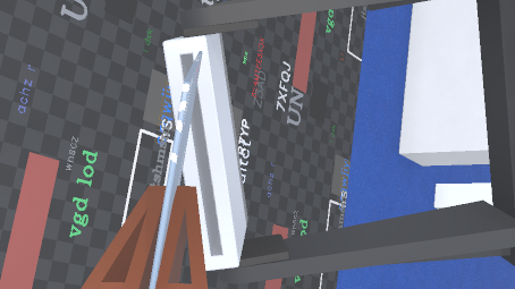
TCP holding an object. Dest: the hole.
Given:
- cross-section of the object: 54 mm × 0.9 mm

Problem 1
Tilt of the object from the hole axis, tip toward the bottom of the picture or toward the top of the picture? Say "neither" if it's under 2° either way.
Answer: neither
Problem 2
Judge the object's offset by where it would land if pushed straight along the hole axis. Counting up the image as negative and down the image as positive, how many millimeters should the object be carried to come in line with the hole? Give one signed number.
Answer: +2.2 mm
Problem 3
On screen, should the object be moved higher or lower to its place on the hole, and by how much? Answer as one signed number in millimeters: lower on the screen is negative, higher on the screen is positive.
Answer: -2.2 mm
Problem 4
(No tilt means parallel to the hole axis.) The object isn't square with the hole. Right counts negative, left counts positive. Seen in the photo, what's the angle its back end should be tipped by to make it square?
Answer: 6°
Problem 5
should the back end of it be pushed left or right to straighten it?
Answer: left
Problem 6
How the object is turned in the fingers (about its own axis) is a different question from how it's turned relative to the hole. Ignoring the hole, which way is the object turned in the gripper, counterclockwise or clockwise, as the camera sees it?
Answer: It's turned clockwise in the gripper.
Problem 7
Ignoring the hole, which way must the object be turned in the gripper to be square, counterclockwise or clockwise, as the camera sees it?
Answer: It must be turned counterclockwise in the gripper.
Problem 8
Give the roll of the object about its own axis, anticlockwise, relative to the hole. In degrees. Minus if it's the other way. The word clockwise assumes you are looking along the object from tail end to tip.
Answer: -18
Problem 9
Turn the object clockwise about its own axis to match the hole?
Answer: no
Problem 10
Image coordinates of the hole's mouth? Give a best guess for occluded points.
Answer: [201, 157]
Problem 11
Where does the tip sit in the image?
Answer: [184, 150]
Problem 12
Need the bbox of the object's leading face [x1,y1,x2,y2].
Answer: [167, 56, 201, 240]
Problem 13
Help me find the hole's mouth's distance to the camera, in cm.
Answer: 19.3 cm
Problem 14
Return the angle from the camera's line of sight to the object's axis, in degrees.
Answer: 11°
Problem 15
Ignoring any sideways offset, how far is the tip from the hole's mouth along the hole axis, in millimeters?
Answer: Unclear from nearly end-on: roughly 0 to 17 mm. A side view would settle it.
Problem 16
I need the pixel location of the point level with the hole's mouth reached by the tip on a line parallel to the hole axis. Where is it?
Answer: [184, 149]
